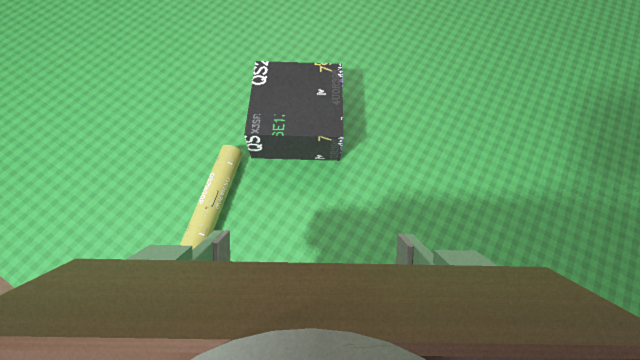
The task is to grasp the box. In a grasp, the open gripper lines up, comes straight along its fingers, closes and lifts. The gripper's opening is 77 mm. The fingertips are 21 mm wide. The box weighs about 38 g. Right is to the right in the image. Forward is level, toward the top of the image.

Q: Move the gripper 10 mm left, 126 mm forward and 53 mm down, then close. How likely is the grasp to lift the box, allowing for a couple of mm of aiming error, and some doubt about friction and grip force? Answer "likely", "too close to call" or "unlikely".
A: too close to call

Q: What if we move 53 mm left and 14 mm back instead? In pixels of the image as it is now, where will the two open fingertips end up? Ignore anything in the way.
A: (105, 282) and (280, 285)

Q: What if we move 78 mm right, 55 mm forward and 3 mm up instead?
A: (388, 152) and (529, 155)

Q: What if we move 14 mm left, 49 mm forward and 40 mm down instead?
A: (231, 194) and (351, 197)

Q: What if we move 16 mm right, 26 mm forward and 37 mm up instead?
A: (258, 162) and (447, 166)
